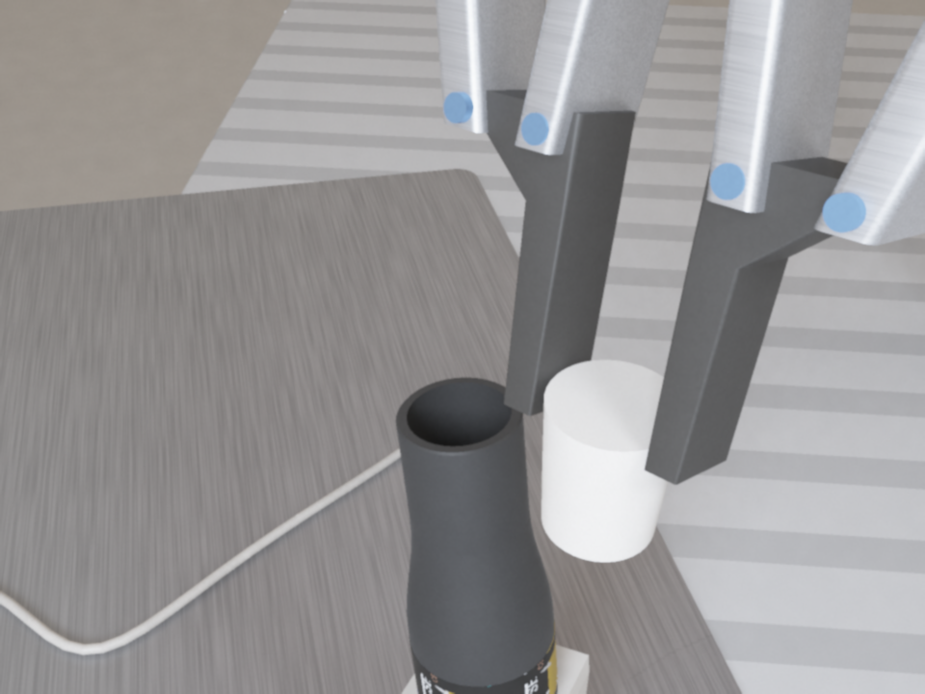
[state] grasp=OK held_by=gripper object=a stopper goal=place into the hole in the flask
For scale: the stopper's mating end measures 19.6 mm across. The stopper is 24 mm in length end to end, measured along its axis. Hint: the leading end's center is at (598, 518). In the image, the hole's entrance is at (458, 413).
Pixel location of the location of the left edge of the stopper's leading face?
(541, 517)
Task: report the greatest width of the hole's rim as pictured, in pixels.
105 px
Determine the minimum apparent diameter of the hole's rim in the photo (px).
63 px
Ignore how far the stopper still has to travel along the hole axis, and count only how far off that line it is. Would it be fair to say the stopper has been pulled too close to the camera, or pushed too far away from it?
pulled
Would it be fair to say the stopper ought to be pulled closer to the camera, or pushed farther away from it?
pushed
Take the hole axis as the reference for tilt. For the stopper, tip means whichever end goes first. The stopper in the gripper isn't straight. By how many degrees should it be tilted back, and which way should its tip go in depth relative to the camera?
4.0°, tip toward the camera
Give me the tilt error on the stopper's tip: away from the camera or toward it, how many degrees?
Away from the camera, 4.0°
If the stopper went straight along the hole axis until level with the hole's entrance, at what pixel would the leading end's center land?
(598, 533)
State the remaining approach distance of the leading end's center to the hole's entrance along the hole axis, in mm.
3.3 mm
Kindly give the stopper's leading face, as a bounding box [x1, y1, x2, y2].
[541, 479, 654, 561]
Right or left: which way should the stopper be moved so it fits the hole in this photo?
left
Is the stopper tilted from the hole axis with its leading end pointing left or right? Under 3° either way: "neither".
Left
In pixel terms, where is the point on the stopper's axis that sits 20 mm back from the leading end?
(611, 425)
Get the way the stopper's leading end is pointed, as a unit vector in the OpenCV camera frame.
[-0.03, 0.79, 0.61]
